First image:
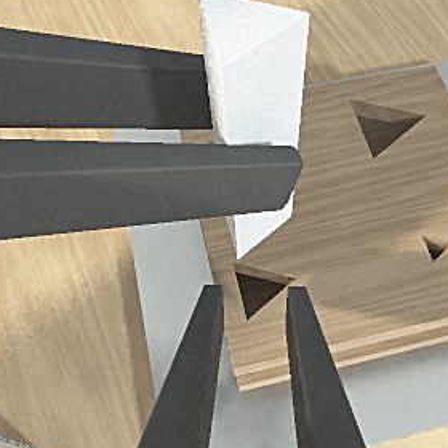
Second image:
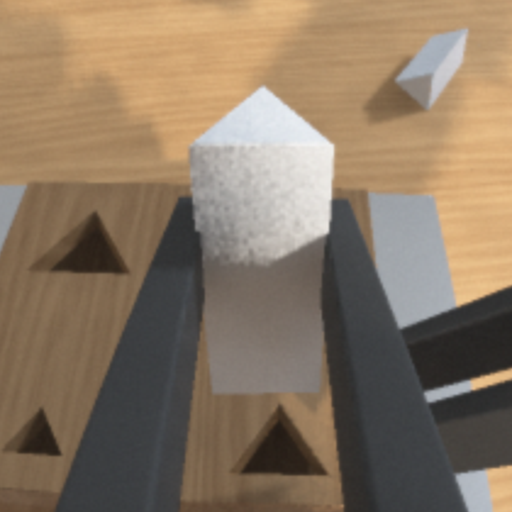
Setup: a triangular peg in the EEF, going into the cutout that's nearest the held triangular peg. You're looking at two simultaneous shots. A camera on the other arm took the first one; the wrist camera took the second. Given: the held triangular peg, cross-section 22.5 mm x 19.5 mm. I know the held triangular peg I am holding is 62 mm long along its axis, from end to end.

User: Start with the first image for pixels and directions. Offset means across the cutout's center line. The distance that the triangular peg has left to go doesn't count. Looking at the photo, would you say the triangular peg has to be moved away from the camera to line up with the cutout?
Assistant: No

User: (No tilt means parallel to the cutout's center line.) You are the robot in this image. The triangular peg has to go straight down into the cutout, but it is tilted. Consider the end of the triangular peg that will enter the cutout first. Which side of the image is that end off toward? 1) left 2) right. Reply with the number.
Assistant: 1

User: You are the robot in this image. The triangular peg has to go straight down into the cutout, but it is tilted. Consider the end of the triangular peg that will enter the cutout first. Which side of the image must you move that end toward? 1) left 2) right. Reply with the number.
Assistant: 2

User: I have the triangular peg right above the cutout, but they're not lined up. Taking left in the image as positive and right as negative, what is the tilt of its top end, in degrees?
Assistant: -2.4°

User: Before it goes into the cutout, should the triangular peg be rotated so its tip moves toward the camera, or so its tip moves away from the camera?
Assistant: It should be rotated so its tip moves away from the camera.

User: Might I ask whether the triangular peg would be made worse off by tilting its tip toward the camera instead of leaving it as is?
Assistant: Yes

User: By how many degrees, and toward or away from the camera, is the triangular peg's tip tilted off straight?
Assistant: 1.8 degrees, toward the camera.
